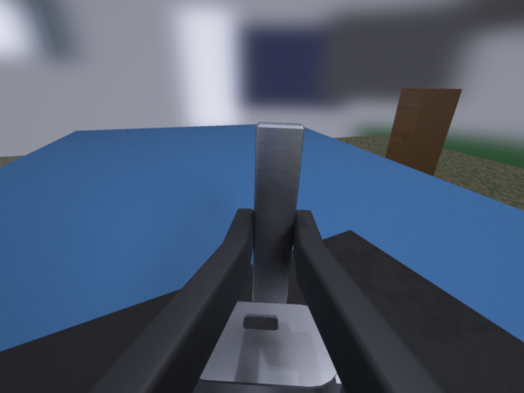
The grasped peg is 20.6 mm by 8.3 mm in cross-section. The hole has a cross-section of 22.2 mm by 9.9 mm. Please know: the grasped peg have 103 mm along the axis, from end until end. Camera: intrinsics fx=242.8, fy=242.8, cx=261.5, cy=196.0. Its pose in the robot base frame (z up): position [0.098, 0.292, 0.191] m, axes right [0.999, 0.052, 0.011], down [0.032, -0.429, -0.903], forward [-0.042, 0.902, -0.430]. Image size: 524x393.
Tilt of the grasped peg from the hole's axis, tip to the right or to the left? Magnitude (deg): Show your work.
Tip at (269, 298)
50 mm back along its center line: (273, 229)
If it were straight, that would be at (271, 229)
The difference has a component of 2.0 px to the right
At about 1.93 px/mm, that's 2.0 / 1.93 = 1.0 mm
Its upper end leans asin(1.0 / 50) = 1° that way, so its tip points to the left
Answer: left, 1 deg

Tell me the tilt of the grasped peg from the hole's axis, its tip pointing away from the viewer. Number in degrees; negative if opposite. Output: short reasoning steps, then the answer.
Tip at (269, 298)
50 mm back along its center line: (273, 229)
If it were straight, that would be at (271, 229)
The difference has a component of 0.2 px toward the viewer
At about 1.06 px/mm, that's 0.2 / 1.06 = 0.2 mm
Its upper end leans asin(0.2 / 50) = 0° that way
Answer: 0

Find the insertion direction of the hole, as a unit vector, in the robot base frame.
[0.00, 0.00, -1.00]

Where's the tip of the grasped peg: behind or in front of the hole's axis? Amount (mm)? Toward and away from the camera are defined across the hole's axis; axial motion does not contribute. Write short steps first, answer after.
Tip at (269, 298), hole at (260, 321)
Gap along the axis ≈ 20.6 mm
Pushed straight in, it lands at (268, 321)
Its miss has a component of 0.3 px away from the viewer
Scale that way ≈ 1.39 px/mm
Offset = 0.3 / 1.39 = 0.2 mm
Answer: behind, 0.2 mm

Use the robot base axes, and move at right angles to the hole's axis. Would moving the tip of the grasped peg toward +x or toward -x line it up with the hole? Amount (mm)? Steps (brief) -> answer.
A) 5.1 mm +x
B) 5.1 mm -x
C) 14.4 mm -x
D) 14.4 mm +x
Move to the right ≈ -5.1 mm, along [1.00, 0.02, 0.00]
Move away from the viewer ≈ -0.2 mm, along [-0.02, 1.00, 0.00]
x: -5.1 × 1.0 + -0.2 × -0.02 = -5.1 mm
Answer: B

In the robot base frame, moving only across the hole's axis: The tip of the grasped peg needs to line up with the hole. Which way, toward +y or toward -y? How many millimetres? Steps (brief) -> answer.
Move to the right ≈ -5.1 mm, along [1.00, 0.02, 0.00]
Move away from the viewer ≈ -0.2 mm, along [-0.02, 1.00, 0.00]
y: -5.1 × 0.02 + -0.2 × 1.0 = -0.3 mm
Answer: -y, 0.3 mm

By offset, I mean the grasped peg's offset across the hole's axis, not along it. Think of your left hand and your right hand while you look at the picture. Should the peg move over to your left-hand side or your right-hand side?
It should move over to the left-hand side.

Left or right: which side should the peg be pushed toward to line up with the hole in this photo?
left

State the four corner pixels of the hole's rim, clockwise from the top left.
(244, 314), (278, 315), (278, 329), (242, 327)

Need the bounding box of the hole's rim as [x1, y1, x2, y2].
[242, 314, 278, 329]

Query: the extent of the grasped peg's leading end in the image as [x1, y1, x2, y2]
[254, 293, 284, 303]

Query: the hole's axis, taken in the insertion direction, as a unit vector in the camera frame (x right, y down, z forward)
[-0.01, 0.90, 0.43]

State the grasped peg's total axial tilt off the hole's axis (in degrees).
1 deg
